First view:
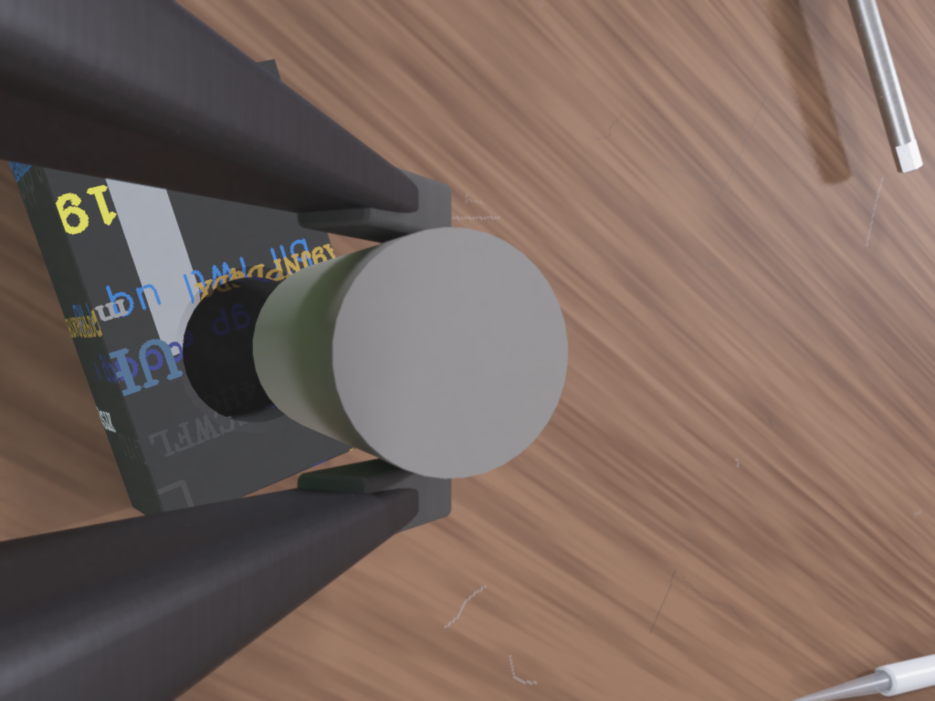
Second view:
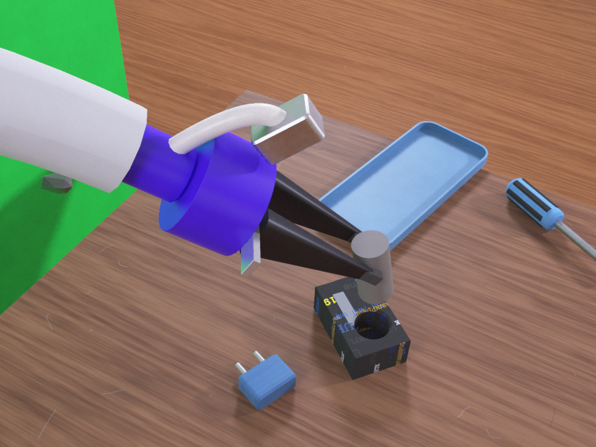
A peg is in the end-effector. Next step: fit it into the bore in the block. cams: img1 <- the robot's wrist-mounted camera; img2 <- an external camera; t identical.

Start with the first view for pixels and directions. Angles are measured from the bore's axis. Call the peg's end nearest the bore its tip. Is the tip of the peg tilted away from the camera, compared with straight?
Yes
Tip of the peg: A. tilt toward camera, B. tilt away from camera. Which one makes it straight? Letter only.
A
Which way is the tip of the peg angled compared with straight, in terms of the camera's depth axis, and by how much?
Away from the camera, 10°
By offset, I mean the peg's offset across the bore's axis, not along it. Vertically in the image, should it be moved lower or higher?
Lower
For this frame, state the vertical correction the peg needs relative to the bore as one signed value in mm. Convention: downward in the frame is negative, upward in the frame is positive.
-1 mm
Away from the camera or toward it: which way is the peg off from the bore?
toward
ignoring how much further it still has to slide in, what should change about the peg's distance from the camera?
make it farther
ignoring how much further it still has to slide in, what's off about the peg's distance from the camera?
it's too close
